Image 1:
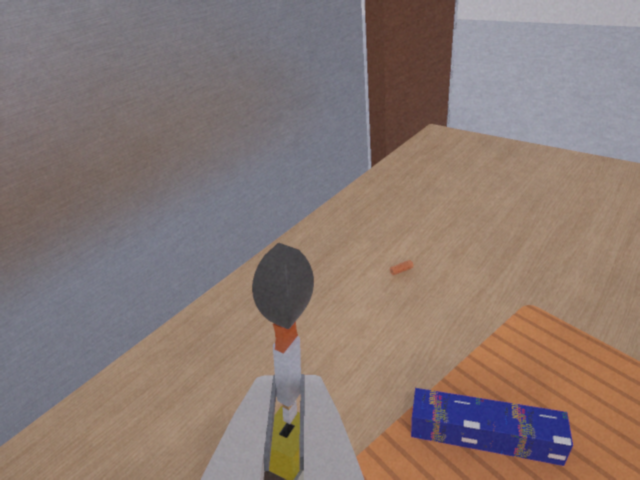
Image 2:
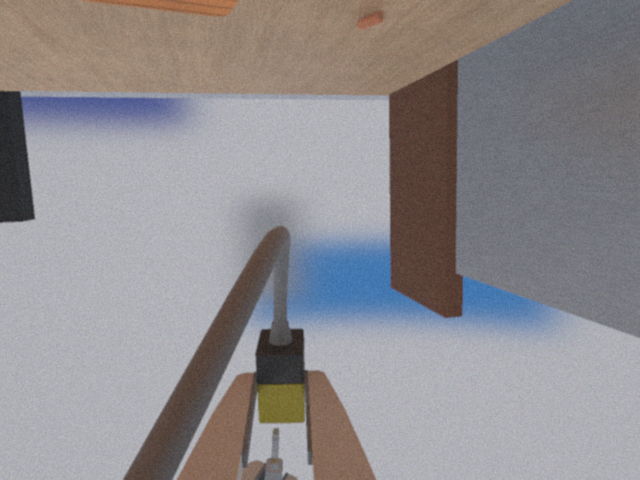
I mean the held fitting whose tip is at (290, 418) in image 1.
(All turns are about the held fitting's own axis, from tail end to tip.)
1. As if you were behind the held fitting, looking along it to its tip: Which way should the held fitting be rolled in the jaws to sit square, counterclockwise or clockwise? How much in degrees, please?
counterclockwise, 31°
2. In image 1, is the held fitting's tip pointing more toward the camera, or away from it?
away
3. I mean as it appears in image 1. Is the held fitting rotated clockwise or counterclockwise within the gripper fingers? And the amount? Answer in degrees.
clockwise, 31°
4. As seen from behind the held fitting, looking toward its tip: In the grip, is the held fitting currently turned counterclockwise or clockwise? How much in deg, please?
clockwise, 31°
